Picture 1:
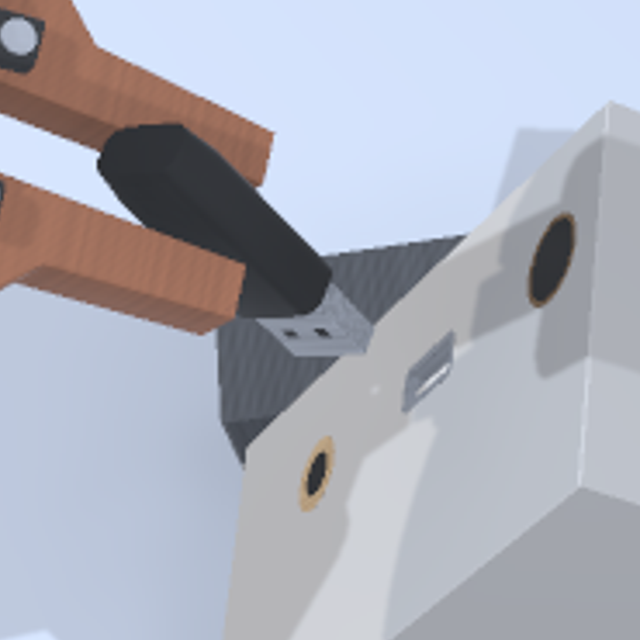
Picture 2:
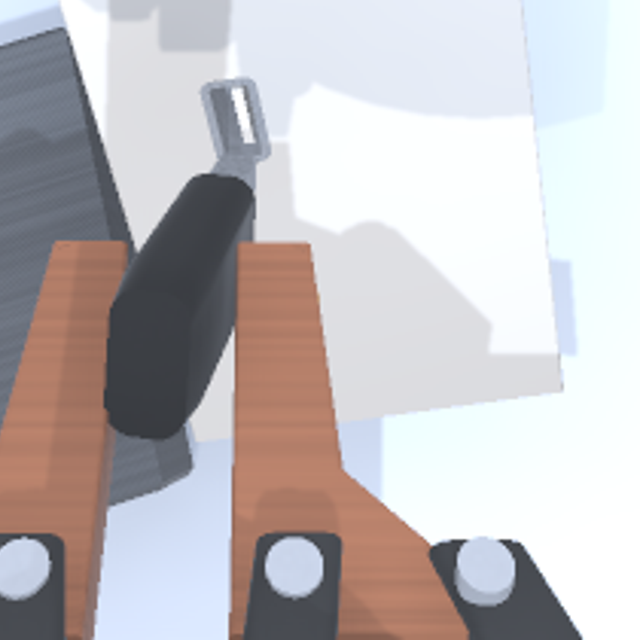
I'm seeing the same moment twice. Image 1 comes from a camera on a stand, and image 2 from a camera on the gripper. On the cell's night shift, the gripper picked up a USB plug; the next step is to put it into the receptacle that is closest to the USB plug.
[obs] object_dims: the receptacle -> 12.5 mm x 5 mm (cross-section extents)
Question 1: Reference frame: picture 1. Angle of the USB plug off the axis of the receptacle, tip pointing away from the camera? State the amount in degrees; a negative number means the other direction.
24
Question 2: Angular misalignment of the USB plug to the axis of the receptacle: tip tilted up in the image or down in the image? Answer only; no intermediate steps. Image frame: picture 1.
down
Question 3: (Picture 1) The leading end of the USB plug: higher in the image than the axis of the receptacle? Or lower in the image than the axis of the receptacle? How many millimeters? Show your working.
Tip at (336, 342), receptacle at (428, 372)
Gap along the axis ≈ 13.7 mm
Pushed straight in, it lands at (427, 373)
Its miss has a component of 0.9 px down in the image
Scale that way ≈ 7.37 px/mm
Offset = 0.9 / 7.37 = 0.1 mm
Final answer: 0.1 mm lower
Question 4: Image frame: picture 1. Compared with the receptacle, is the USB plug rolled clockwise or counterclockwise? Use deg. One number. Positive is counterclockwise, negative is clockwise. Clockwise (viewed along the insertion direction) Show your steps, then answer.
Across its tip, its midline runs from (330, 356) to (341, 328)
Matched to the receptacle, that would run from (333, 356) to (338, 329)
So it's rolled about 11° clockwise
Final answer: -11
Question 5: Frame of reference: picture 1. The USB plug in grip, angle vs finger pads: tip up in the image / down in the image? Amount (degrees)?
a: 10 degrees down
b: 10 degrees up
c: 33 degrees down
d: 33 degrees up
a
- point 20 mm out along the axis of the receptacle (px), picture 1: (293, 327)
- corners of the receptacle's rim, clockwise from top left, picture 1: (409, 375), (451, 337), (448, 369), (405, 407)
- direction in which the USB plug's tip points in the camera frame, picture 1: [0.42, 0.51, 0.75]
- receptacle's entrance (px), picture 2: (236, 122)
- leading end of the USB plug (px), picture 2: (236, 204)
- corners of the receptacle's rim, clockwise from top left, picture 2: (208, 89), (246, 83), (263, 154), (226, 159)
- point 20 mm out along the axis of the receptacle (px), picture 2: (235, 245)
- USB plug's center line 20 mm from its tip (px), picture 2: (202, 265)
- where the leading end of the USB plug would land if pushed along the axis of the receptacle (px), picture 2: (236, 123)
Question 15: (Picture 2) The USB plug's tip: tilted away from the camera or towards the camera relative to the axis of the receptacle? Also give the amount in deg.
29 degrees away
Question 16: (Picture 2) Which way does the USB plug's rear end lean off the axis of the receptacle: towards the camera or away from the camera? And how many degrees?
29 degrees towards
